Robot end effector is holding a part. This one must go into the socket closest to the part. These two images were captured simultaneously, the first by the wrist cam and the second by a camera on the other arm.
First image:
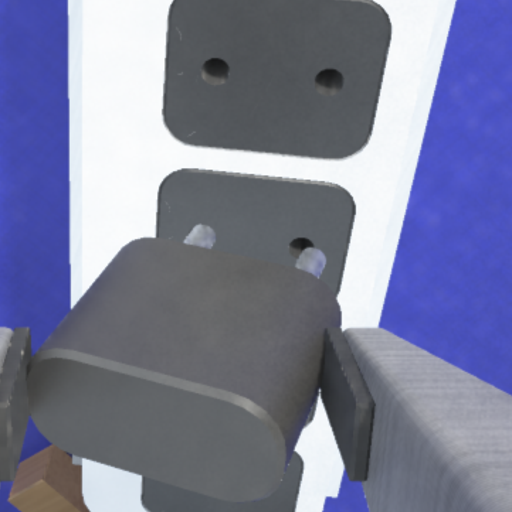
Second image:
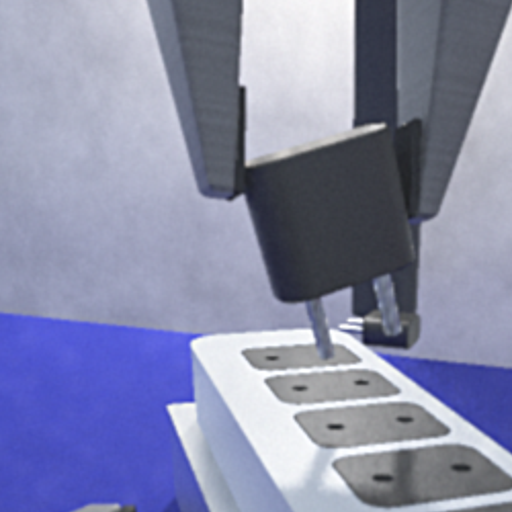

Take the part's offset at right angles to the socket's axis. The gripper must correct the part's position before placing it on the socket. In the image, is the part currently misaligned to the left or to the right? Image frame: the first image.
To the right
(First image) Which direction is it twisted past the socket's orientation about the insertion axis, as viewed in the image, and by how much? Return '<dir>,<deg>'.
counterclockwise,2
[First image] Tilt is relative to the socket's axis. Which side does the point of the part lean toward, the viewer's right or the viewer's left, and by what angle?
The viewer's right, 15°
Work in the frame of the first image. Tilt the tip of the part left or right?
Left
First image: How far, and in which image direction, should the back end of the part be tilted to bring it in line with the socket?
15° to the right
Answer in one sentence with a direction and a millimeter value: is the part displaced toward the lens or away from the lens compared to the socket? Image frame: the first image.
It is displaced 10.8 mm toward the lens.
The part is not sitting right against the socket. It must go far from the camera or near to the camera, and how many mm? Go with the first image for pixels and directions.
Far from the camera, by 10.8 mm.
